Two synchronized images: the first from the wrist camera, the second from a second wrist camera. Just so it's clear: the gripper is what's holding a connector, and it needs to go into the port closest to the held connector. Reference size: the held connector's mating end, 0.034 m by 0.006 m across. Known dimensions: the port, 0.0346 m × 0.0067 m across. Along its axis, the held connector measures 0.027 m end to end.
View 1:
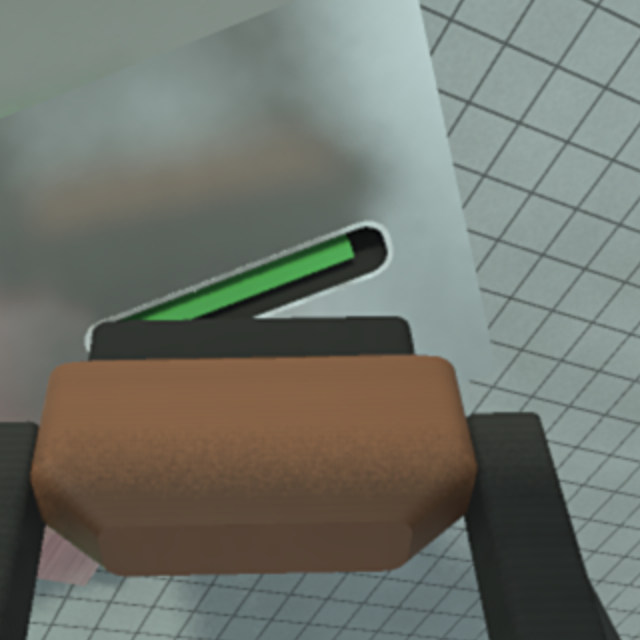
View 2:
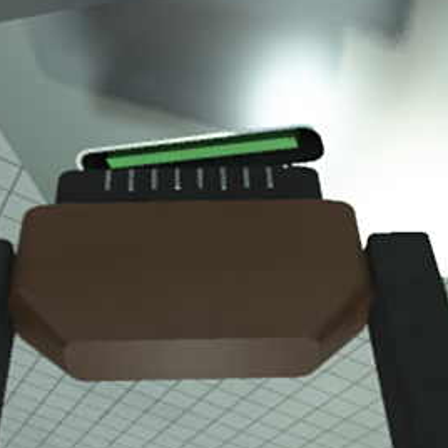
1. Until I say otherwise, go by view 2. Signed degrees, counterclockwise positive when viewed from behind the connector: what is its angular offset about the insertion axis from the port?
-17
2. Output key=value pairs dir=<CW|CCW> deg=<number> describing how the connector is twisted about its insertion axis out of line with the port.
dir=CW deg=17
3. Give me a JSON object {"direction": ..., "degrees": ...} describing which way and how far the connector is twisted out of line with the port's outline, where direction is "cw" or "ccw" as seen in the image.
{"direction": "cw", "degrees": 17}
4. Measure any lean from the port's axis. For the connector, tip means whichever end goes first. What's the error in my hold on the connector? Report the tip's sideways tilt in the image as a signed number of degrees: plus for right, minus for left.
-9°
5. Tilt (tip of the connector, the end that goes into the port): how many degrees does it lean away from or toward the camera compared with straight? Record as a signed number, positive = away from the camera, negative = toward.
4°
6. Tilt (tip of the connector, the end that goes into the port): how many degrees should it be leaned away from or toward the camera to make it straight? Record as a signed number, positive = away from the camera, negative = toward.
-4°
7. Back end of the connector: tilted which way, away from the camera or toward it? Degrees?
Toward the camera, 4°
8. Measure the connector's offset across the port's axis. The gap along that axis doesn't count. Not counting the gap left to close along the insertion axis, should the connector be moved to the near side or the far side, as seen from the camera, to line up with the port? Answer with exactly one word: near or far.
far
